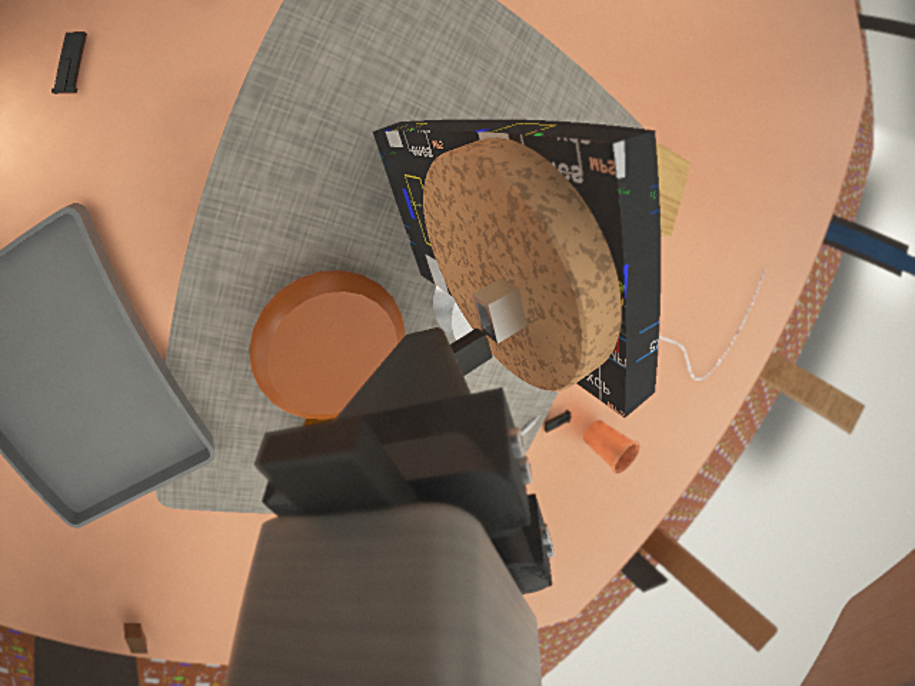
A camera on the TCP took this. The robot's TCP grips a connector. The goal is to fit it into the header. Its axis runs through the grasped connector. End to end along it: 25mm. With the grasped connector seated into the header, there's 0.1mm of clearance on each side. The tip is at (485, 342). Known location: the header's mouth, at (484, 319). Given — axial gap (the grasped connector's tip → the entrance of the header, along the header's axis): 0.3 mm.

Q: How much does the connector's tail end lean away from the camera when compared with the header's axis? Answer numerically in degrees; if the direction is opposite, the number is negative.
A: +2

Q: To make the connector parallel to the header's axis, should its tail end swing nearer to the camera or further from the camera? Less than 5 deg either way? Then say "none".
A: none

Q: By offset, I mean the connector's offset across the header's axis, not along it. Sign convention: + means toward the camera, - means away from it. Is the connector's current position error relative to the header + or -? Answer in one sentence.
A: The error is -.
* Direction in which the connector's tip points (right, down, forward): [0.82, -0.52, 0.25]
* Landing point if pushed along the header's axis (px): (486, 341)
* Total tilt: 3 deg
